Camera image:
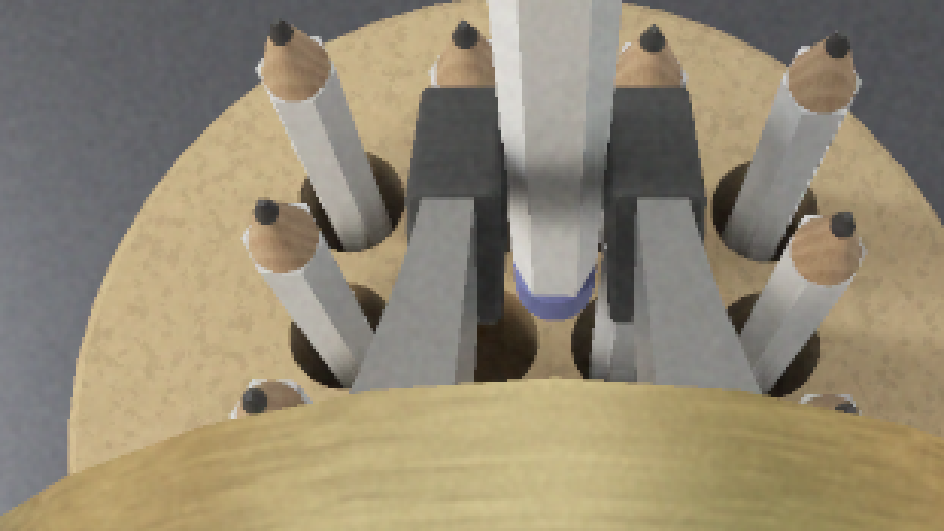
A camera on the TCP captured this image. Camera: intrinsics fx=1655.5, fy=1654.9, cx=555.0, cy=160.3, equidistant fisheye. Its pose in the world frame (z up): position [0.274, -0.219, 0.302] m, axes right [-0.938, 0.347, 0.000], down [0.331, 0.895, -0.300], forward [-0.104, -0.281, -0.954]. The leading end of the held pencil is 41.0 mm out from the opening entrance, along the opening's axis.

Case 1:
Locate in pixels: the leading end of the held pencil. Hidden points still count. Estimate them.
[555, 283]
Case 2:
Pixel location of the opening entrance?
[483, 340]
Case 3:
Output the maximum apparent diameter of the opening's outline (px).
110 px
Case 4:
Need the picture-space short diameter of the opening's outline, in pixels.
107 px
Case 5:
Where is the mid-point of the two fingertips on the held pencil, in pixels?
[555, 148]
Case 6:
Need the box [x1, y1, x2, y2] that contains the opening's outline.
[429, 286, 538, 393]
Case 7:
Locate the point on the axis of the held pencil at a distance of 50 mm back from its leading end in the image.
[555, 158]
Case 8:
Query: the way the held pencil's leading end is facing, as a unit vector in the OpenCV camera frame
[0.00, 0.30, 0.95]
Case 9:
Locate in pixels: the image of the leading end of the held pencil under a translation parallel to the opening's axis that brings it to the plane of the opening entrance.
[555, 348]
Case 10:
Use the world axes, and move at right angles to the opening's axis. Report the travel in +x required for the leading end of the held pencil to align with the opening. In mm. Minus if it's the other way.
9.2
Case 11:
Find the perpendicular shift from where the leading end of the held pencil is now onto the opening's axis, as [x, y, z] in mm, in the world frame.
[9.2, -4.7, 0.0]
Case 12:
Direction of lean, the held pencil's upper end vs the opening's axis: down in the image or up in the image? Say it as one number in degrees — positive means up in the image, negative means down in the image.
0
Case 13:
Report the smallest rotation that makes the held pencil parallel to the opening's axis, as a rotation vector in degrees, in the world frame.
[0, 0, 0]
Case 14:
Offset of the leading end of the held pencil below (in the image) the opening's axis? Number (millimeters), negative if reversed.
1.2
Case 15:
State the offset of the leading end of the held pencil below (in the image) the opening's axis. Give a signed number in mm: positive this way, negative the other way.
1.2
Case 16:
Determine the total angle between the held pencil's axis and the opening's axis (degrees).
0 deg
